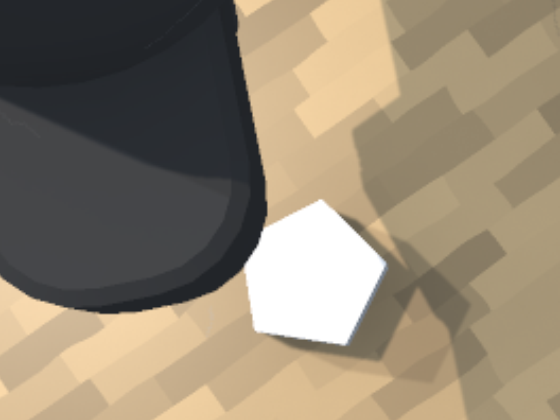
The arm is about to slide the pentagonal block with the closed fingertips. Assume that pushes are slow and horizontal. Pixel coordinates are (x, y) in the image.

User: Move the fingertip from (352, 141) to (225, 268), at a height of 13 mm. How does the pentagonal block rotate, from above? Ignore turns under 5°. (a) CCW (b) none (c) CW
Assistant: a
